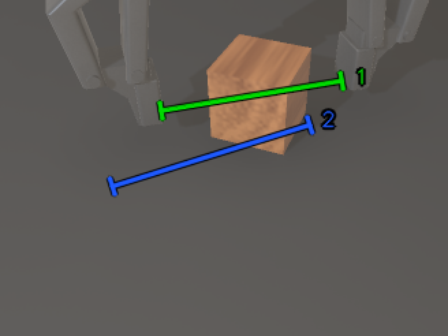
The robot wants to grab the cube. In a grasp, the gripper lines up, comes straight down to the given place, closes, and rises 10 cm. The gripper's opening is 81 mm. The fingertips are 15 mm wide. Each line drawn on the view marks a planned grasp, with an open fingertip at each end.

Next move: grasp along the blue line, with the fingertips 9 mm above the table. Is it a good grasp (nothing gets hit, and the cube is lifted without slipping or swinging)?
No
